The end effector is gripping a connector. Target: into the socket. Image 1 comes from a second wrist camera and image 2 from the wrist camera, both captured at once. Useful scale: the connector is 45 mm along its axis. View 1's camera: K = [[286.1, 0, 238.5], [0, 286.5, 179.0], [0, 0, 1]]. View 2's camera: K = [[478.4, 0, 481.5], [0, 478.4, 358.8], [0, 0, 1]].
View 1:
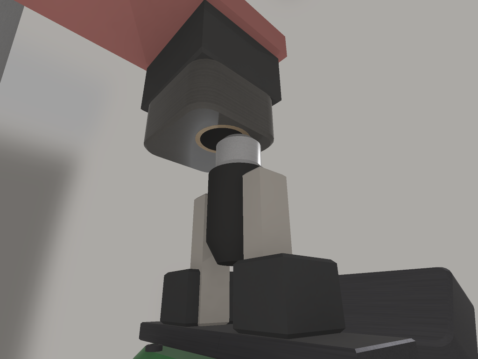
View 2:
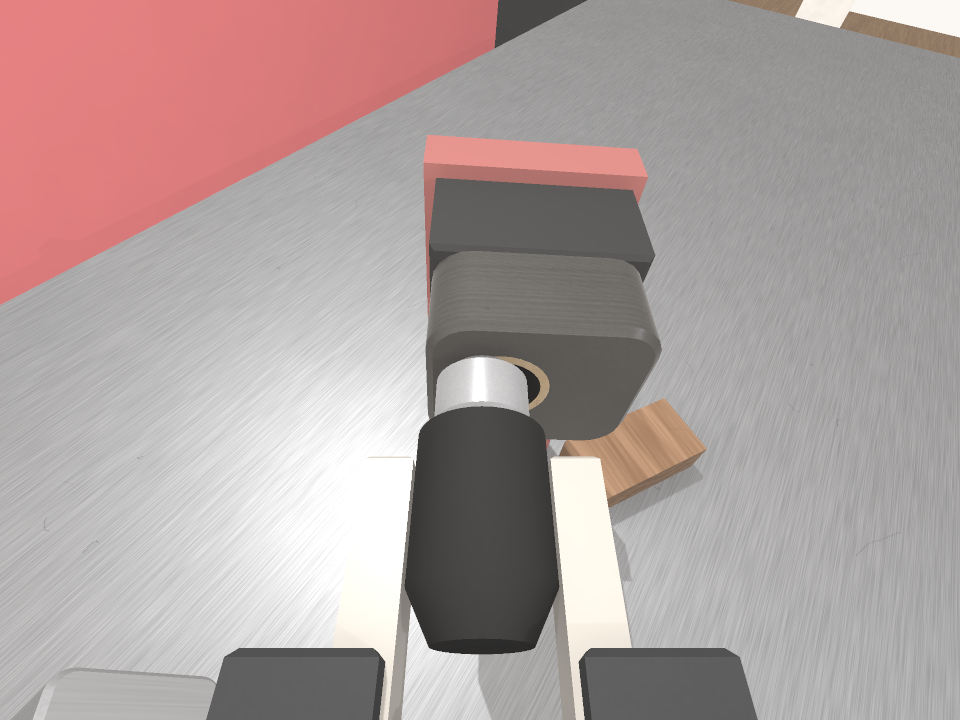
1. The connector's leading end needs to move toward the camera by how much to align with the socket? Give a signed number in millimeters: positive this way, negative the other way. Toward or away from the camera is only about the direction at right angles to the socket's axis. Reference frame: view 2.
-5.1
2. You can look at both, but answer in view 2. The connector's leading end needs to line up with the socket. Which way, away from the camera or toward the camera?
Away
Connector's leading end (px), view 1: (238, 142)
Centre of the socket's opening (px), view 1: (223, 140)
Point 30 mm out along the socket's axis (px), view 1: (221, 218)
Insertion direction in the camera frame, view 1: [-0.01, -0.92, 0.39]
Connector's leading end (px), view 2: (481, 374)
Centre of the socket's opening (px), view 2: (496, 389)
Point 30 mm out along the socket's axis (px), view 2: (500, 544)
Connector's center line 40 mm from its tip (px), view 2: (481, 608)
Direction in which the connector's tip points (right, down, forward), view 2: [0.00, -0.79, 0.62]
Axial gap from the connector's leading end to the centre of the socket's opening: 0.1 mm
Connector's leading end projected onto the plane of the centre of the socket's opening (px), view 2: (481, 373)
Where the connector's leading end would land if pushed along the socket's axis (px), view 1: (238, 141)
